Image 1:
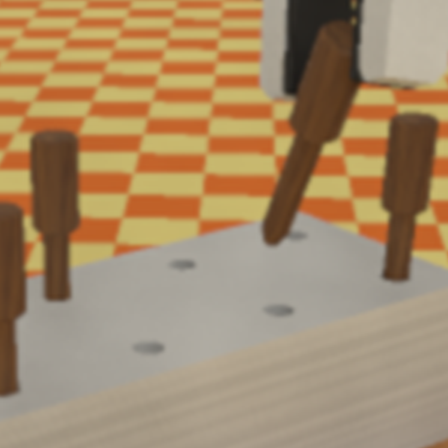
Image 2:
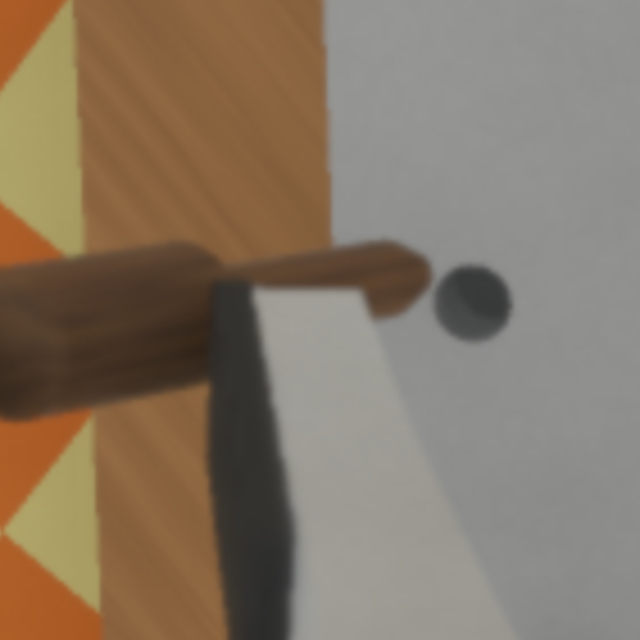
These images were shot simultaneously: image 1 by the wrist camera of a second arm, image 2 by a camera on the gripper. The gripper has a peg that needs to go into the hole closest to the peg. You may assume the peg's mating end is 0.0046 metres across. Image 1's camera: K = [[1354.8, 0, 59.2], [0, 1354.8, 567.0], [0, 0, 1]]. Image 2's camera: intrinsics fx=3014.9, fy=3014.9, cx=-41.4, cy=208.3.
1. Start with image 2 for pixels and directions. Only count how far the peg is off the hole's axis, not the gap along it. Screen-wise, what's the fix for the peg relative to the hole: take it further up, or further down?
Take it further down on the screen.

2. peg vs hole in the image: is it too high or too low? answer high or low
high

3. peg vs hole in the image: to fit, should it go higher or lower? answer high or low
low

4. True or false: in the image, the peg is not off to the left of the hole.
False

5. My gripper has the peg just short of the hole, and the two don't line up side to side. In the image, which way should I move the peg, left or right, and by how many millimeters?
Right, 1 mm

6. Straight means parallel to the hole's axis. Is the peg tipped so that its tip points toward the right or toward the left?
Its tip points toward the right.

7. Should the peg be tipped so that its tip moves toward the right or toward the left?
Its tip should move toward the left.

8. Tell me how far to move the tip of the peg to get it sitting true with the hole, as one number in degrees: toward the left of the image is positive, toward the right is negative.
24°
